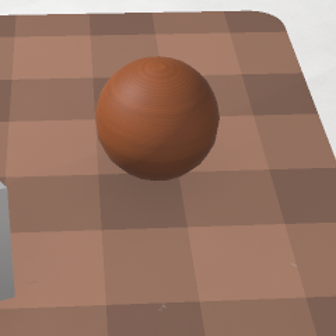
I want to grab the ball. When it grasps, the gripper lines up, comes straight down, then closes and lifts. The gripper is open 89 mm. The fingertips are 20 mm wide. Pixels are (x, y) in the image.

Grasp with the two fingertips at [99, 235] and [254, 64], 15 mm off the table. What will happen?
It's held firmly, and lifts cleanly.
